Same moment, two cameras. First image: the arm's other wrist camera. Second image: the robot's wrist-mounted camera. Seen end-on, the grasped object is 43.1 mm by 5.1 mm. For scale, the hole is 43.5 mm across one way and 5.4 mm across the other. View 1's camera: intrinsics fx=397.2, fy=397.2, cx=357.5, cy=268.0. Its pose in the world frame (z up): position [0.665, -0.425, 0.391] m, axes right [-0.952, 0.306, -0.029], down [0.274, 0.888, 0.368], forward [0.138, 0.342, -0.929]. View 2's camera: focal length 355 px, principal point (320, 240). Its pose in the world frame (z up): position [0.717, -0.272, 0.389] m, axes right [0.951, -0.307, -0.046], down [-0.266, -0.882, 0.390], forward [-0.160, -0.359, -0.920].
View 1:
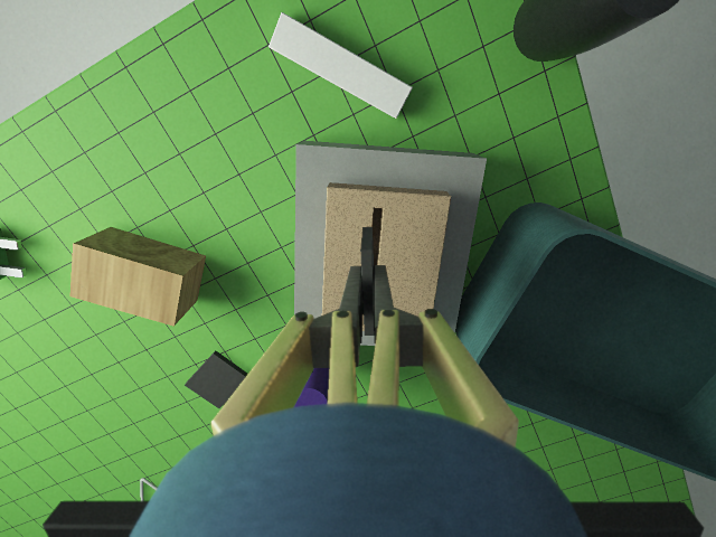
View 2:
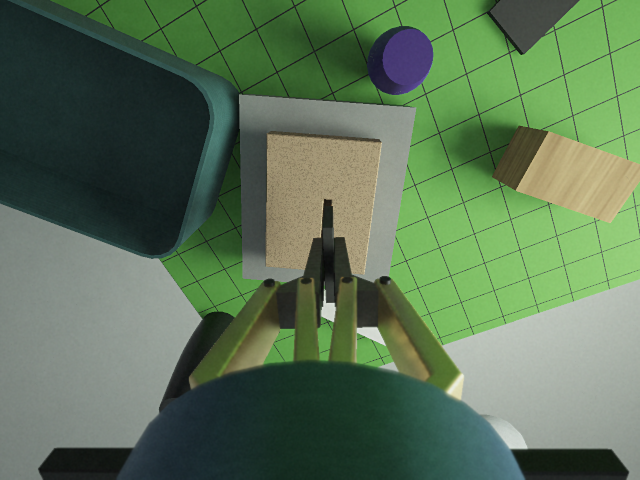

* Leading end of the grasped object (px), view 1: (369, 265)
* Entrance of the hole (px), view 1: (375, 244)
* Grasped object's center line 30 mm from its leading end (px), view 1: (368, 288)
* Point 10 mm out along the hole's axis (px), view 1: (375, 249)
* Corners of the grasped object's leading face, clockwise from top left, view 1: (362, 226), (372, 226), (374, 300), (365, 301)
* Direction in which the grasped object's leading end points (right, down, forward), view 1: [0.04, -0.38, 0.92]
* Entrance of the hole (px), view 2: (325, 230)
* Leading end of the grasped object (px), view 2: (329, 240)
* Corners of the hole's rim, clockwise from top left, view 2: (323, 199), (331, 199), (326, 259), (319, 259)
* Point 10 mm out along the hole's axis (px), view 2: (324, 236)
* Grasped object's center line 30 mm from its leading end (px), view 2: (329, 261)
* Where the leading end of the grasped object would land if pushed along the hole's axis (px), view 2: (330, 225)
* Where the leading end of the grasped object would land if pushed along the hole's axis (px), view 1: (369, 249)
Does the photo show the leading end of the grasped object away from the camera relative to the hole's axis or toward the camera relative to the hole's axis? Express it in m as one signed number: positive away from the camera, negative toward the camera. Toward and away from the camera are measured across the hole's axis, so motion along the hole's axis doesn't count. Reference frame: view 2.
-0.0039
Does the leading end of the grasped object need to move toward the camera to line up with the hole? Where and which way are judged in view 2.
No
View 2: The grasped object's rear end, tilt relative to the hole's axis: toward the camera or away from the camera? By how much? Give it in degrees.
Toward, 1°
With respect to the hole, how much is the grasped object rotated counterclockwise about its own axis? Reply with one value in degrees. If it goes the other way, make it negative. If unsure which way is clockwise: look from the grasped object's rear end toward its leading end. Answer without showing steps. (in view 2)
7
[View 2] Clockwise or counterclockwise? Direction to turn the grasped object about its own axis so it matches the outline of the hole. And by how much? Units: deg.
Clockwise, 7°
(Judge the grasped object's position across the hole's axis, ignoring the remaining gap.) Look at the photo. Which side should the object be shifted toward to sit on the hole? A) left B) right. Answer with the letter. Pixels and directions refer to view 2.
A
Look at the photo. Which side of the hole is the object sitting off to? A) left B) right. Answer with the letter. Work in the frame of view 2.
B
